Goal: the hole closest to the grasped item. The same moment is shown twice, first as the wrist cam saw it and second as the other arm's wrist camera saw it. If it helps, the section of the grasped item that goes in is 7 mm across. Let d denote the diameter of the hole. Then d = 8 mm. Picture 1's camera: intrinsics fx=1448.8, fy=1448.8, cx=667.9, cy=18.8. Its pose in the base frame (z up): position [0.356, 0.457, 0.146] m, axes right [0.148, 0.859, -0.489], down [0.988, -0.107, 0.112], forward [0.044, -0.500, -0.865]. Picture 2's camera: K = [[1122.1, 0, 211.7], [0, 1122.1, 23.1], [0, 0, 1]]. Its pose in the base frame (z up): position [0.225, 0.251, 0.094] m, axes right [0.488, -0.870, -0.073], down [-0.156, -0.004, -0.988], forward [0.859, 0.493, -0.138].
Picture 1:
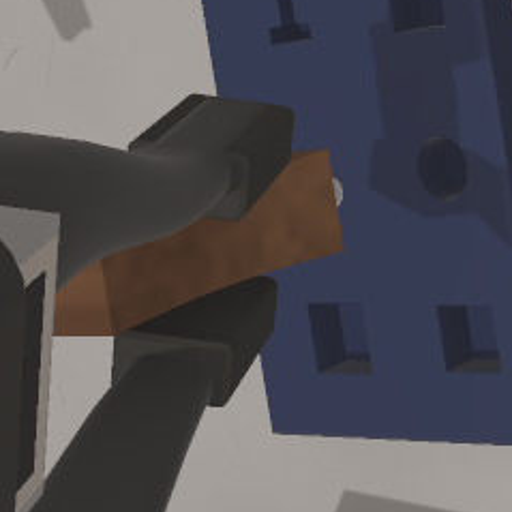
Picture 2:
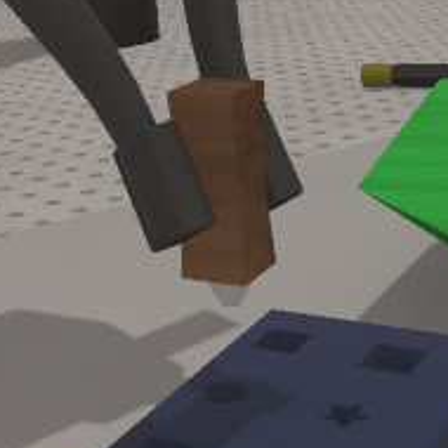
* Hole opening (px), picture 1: (441, 168)
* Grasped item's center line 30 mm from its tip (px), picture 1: (117, 258)

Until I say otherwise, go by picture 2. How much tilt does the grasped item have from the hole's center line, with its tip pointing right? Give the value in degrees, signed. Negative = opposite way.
0
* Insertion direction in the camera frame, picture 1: [0.49, -0.11, 0.86]
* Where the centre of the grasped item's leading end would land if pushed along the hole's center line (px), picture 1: (423, 163)
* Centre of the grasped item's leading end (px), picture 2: (231, 303)
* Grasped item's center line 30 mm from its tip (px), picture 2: (218, 124)
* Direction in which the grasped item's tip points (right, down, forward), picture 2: [0.07, 0.99, 0.14]
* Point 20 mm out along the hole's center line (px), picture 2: (218, 278)
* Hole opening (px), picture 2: (226, 392)

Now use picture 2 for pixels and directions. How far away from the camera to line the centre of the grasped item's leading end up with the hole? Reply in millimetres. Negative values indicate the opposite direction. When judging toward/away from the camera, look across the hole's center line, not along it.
+2.2

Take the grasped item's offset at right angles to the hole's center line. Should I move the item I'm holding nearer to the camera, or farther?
I should move it farther.
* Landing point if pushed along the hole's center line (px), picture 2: (238, 397)
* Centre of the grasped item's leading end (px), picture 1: (332, 191)
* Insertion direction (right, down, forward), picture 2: [0.07, 0.99, 0.14]
